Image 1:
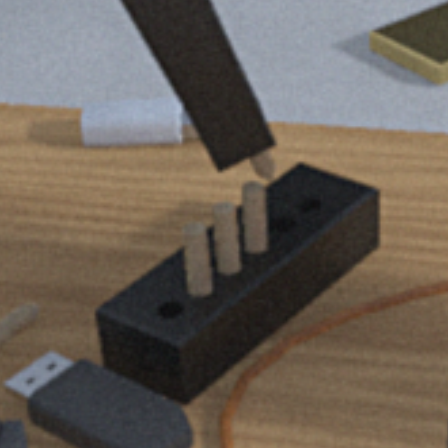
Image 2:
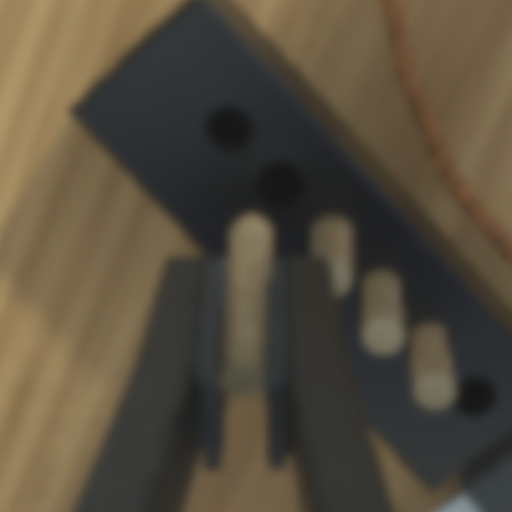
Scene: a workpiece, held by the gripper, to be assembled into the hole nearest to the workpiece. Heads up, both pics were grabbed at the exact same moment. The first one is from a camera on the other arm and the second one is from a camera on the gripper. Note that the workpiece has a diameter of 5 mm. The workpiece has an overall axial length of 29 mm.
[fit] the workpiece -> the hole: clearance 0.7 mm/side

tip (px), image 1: [271, 179]
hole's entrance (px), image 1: [282, 224]
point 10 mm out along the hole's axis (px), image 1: [280, 186]
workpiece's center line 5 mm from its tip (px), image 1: [262, 162]
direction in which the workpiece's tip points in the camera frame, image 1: [0.37, 0.63, 0.69]
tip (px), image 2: [252, 219]
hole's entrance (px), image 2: [280, 184]
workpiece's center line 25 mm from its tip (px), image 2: [244, 356]
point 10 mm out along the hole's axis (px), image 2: [277, 206]
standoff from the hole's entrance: 10 mm
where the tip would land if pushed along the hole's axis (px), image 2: [257, 196]
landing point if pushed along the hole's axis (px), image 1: [273, 218]
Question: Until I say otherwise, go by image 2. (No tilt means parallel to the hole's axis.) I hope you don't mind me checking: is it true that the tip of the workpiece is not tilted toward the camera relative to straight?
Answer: No
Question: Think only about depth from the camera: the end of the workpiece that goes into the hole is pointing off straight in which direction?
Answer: Toward the camera
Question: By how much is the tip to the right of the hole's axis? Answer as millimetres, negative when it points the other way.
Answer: -3
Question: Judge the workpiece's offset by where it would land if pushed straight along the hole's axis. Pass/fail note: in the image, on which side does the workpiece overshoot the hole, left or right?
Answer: Left
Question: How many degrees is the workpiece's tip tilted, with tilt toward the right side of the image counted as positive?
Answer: -5°
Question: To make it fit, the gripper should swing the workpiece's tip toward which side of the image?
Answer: Right
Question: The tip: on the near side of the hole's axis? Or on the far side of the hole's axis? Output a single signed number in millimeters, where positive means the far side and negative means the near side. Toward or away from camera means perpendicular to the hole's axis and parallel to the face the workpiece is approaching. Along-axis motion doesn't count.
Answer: 2
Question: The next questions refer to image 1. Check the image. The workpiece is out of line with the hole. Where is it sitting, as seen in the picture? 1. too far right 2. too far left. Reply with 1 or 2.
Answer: 2
